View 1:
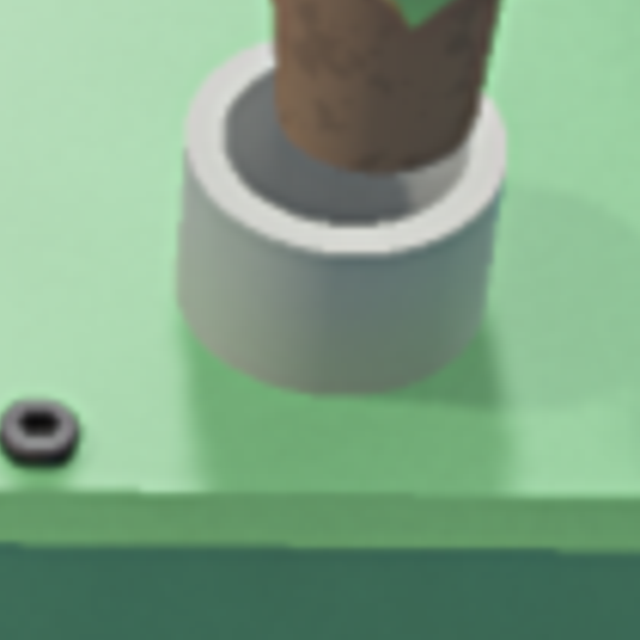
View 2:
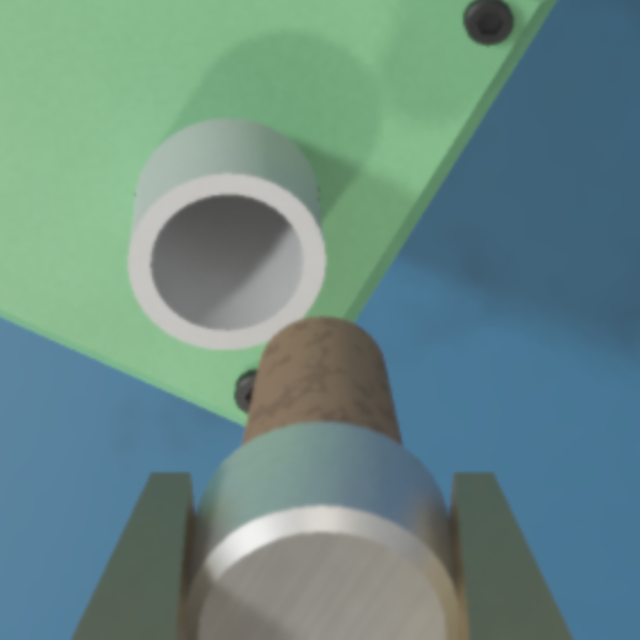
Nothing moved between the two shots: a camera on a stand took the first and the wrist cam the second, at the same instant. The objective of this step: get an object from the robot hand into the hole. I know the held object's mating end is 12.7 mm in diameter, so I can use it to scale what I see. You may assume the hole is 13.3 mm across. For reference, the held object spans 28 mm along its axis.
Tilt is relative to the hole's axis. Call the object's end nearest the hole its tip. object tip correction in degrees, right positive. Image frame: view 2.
-3
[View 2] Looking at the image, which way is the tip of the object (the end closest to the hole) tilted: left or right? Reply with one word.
right
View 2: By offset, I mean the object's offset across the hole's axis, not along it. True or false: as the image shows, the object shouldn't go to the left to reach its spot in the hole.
False
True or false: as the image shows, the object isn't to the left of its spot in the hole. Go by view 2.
True
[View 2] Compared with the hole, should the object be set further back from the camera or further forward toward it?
Further forward
